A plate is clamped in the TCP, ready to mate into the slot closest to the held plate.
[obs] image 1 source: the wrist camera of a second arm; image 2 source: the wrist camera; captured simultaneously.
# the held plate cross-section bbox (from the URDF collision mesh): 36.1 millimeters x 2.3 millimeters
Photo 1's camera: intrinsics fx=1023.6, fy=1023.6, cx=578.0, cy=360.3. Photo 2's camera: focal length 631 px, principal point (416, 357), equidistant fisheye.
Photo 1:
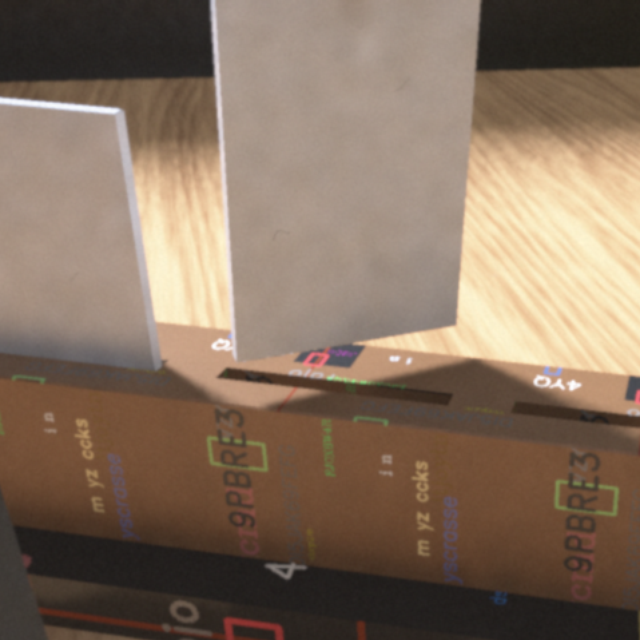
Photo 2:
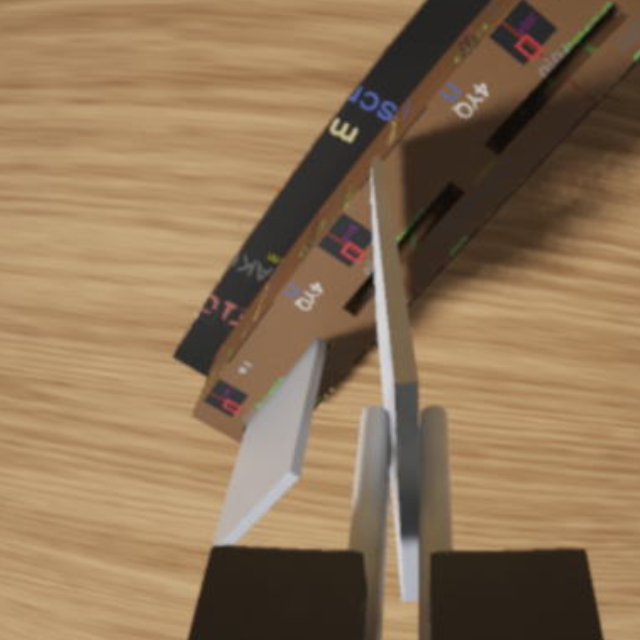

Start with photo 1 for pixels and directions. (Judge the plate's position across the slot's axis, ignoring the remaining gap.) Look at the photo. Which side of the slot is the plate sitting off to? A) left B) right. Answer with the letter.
B
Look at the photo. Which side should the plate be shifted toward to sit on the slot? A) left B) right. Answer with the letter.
A
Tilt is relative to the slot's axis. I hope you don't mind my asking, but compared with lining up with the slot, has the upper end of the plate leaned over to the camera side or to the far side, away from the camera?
Camera side
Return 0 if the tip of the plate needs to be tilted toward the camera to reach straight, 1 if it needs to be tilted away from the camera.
0
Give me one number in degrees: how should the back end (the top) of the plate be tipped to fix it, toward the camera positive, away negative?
-5.3°
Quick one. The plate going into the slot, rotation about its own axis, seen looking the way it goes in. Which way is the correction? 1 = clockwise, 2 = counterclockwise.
1
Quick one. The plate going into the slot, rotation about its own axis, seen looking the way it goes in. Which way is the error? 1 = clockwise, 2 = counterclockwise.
2
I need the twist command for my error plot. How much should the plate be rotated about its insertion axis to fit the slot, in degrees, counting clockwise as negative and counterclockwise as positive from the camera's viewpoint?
-38.4°
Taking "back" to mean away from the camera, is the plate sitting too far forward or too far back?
too far back
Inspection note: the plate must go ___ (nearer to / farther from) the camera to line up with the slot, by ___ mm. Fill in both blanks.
Nearer to, 5 mm
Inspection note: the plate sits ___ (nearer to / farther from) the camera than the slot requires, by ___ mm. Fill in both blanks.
Farther from, 5 mm
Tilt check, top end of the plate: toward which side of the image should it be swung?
Left
